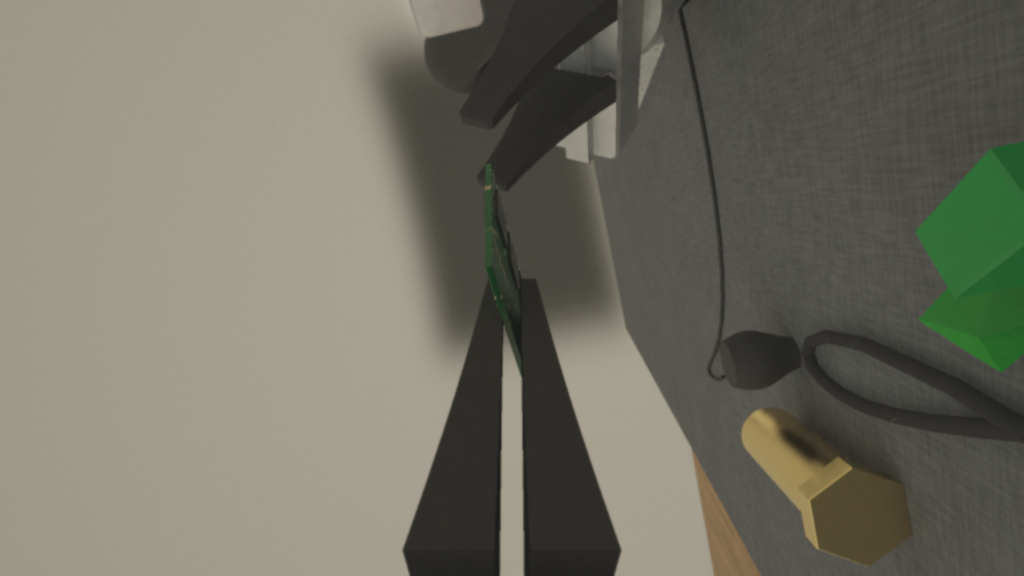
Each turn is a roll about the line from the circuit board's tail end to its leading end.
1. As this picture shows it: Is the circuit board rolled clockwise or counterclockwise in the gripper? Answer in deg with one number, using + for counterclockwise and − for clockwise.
13.1
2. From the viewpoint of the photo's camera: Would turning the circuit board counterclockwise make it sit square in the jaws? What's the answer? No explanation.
no
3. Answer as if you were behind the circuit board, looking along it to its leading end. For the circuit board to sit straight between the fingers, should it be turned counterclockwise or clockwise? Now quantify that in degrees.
13.1° clockwise
